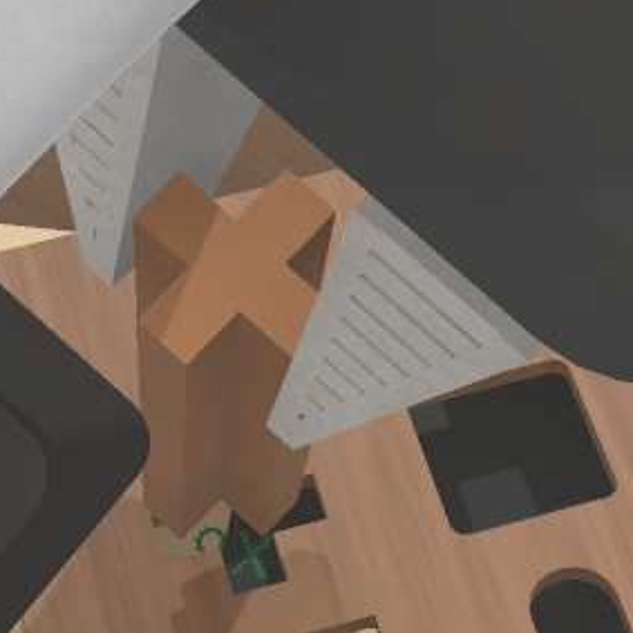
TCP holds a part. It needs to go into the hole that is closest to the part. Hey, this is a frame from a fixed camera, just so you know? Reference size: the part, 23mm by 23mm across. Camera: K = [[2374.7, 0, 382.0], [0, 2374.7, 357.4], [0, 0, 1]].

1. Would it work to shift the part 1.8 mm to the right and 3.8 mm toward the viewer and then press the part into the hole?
No. Tilt the part's rear end 3° to the left and 19° away from the viewer, pivoting on its lower end. Turn it 32° clockwise, as seen from its rear end. Then make that move, and push it straight in.

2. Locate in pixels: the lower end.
(219, 464)

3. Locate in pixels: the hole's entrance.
(239, 517)

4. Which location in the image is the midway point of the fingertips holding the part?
(235, 314)

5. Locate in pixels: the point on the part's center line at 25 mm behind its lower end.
(223, 418)

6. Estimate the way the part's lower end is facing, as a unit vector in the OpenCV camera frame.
[-0.09, 0.28, 0.96]

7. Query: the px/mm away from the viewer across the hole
6.1

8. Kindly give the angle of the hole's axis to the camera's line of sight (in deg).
31

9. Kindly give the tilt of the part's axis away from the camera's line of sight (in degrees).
14

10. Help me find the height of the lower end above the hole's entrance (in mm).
8.6

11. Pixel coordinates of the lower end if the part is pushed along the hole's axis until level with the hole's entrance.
(223, 496)
